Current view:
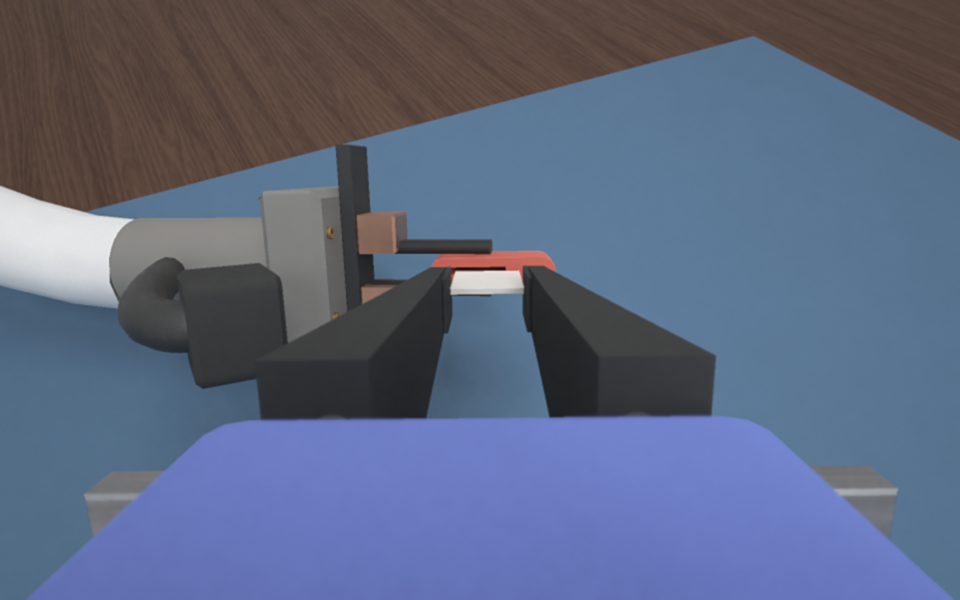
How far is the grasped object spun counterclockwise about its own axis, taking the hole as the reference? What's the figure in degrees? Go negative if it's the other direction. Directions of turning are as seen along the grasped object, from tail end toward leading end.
0
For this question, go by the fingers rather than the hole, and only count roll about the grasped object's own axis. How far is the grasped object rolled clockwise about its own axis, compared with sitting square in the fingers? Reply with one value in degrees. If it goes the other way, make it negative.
0
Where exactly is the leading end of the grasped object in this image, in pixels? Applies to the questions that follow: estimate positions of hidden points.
(487, 273)
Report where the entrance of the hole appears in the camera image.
(474, 270)
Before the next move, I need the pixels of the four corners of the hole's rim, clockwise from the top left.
(443, 267), (506, 266), (506, 273), (443, 274)
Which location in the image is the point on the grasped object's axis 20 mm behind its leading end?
(487, 284)
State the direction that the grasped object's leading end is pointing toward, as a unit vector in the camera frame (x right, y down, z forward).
[0.02, -0.22, 0.98]
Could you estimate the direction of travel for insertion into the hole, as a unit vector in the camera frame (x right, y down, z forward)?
[0.02, -0.22, 0.98]
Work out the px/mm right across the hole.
2.5
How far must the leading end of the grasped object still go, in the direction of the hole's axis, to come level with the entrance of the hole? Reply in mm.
Unclear from nearly end-on: about 0 to 22 mm. A look from the side would help.
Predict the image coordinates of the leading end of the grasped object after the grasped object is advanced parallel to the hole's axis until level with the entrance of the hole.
(487, 270)
